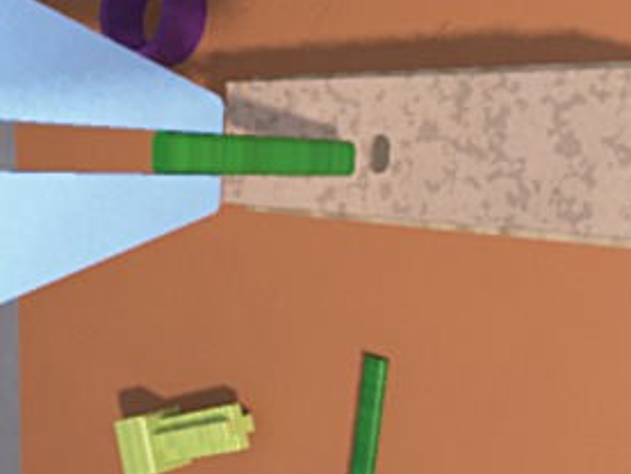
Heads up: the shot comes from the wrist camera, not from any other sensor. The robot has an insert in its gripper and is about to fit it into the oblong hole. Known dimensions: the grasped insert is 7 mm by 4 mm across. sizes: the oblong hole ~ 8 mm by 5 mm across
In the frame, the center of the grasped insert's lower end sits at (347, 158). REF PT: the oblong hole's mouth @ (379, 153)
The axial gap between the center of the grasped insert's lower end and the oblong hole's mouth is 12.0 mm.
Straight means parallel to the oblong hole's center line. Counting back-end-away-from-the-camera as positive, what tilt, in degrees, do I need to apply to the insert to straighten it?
-2.8 degrees
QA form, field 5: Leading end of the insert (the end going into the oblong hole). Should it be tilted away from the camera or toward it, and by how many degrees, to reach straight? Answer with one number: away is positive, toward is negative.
2.8°
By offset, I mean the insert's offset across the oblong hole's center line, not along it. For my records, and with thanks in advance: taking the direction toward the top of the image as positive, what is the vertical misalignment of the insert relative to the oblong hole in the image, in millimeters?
-1.2 mm
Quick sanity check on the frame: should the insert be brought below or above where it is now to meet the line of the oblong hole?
Above
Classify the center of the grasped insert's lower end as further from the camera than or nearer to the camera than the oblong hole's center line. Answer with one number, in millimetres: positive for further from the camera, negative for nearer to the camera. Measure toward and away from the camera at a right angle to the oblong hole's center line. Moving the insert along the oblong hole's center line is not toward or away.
-0.3
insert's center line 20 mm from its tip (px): (279, 156)
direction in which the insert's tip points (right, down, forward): [0.73, 0.03, 0.68]
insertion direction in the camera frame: [0.70, 0.04, 0.72]
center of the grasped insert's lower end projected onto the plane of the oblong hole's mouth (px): (380, 159)
